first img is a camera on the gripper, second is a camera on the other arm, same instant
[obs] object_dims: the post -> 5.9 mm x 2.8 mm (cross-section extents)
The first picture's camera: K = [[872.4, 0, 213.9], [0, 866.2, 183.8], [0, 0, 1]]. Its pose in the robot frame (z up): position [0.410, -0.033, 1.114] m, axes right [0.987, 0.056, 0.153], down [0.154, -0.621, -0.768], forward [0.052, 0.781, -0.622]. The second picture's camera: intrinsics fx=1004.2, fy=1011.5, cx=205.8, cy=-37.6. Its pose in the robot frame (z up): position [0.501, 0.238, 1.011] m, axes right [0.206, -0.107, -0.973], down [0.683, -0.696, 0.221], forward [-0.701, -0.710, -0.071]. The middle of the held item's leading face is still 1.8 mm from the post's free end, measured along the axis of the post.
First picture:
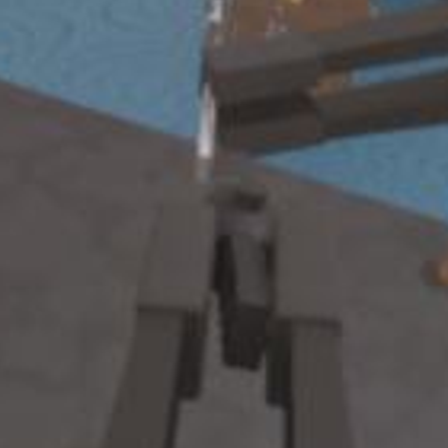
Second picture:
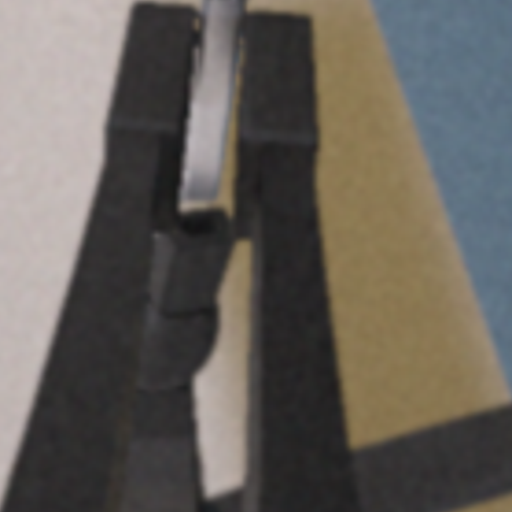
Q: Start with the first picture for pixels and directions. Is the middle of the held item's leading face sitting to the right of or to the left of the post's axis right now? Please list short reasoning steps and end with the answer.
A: Leading end at [226, 174], post at [203, 169]
Gap along the axis ≈ 1.8 mm
Pushed straight on, it lands at [226, 170]
Its miss has a component of 22.3 px right
Scale that way ≈ 5.09 px/mm
Offset = 22.3 / 5.09 = 4.4 mm
=> Right
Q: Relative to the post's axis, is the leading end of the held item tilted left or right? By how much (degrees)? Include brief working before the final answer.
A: Leading end at [226, 174]
50 mm back along its center line: [243, 298]
If it were straight, that would be at [221, 331]
The difference has a component of 20.5 px right
At about 7.01 px/mm, that's 20.5 / 7.01 = 2.9 mm
Its rear end leans asin(2.9 / 50) = 3° that way, so its leading end points left
=> 3° left
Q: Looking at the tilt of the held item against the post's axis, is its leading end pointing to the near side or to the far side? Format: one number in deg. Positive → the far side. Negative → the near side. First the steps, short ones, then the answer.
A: If it were straight, the held item would be seen about 27° from end-on
It's seen about 21° from end-on
Its rear end leans 27 - 21 = 6° to the near side, so its leading end points to the far side
=> 6
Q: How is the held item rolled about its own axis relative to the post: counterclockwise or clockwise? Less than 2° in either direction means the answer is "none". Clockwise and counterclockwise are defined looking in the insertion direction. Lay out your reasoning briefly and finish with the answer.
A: Across its leading end, its midline runs from [208, 171] to [243, 177]
Matched to the post, that would run from [207, 173] to [244, 174]
So it's rolled about 9° clockwise
=> Clockwise
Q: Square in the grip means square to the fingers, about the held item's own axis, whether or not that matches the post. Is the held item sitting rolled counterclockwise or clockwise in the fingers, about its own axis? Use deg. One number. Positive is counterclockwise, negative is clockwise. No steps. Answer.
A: -9
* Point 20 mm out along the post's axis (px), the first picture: [199, 219]
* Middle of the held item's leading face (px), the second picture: [200, 226]
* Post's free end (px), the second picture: [199, 194]
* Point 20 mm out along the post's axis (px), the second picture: [190, 263]
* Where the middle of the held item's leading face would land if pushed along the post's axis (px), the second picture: [201, 219]
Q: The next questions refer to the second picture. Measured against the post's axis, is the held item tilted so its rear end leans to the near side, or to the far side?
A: Near side
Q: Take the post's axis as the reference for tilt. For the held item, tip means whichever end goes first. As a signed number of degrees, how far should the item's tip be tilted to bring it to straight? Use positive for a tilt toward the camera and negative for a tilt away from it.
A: +5°
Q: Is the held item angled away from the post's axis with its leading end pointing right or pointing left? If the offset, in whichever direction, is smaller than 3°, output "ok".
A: Right
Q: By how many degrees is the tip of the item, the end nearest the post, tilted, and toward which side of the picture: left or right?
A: 6° to the right
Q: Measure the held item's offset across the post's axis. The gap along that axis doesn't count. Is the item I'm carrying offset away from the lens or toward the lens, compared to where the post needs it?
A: It's offset toward the lens.
